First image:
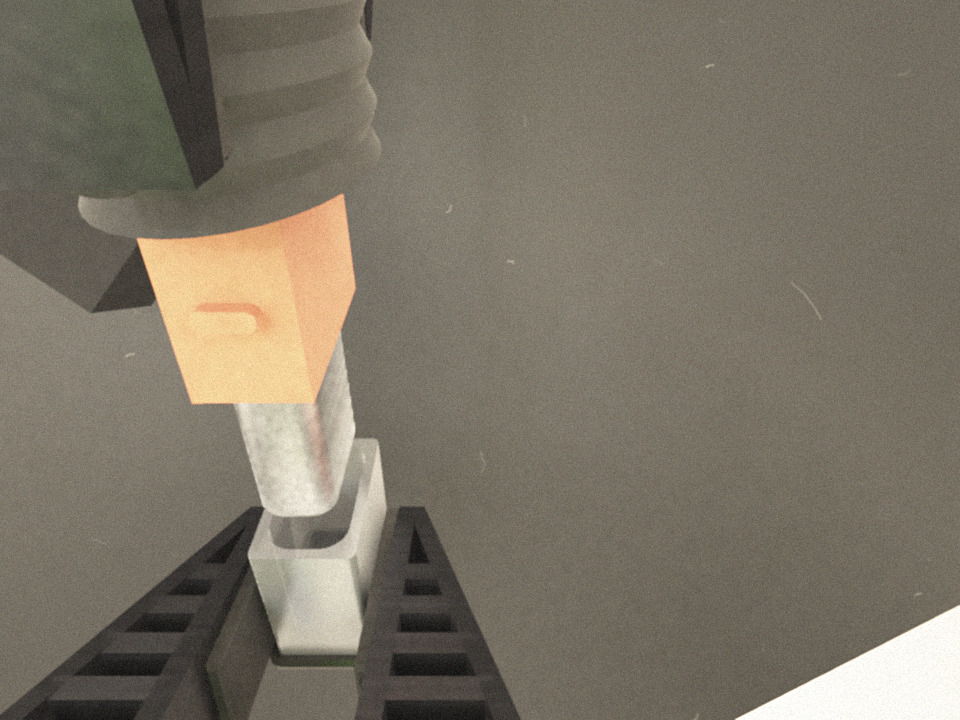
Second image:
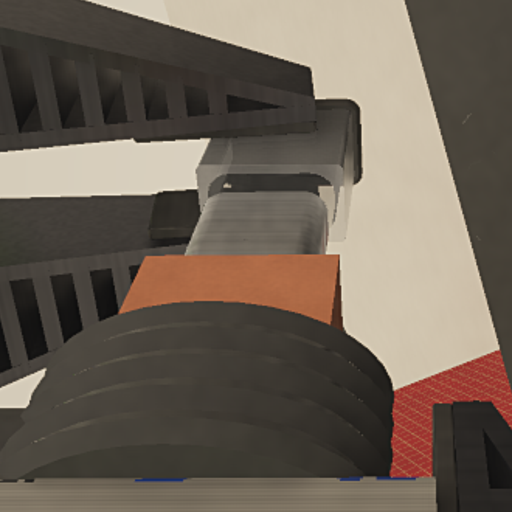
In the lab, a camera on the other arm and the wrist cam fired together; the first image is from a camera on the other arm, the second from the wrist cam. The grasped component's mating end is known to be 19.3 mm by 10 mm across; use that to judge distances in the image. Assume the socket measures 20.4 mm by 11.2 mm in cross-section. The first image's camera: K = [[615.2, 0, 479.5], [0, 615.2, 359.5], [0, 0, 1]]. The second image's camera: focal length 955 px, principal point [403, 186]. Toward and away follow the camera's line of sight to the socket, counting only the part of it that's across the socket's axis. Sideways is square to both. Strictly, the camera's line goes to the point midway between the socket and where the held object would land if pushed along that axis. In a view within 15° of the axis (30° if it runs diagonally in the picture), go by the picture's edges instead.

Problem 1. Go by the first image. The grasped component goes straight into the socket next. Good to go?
Yes. It's lined up and straight, so guide it straight in.
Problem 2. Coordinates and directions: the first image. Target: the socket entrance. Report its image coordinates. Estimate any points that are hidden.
[319, 492]
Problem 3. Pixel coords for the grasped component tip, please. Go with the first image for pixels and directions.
[312, 466]
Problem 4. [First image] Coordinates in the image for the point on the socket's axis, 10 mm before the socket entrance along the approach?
[308, 441]
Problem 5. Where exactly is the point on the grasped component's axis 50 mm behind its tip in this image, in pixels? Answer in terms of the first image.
[232, 85]
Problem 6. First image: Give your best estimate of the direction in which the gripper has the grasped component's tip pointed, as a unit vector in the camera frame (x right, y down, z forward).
[0.00, 0.83, 0.56]
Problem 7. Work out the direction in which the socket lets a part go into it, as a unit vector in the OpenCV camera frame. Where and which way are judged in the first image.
[0.00, 0.83, 0.56]
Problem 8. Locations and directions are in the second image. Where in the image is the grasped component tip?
[267, 218]
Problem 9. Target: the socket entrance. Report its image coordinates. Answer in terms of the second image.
[272, 204]
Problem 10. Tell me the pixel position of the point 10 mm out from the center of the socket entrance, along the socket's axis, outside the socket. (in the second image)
[263, 235]
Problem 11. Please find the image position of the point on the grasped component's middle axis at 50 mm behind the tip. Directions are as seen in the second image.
[207, 439]
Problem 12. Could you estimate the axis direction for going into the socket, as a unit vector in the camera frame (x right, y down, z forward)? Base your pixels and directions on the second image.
[0.01, -0.46, 0.89]
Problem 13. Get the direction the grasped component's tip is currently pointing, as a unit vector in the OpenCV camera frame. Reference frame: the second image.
[0.01, -0.45, 0.89]
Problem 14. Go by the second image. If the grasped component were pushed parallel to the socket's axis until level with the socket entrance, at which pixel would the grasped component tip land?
[272, 203]
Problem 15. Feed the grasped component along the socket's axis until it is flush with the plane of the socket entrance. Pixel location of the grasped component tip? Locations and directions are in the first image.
[318, 492]
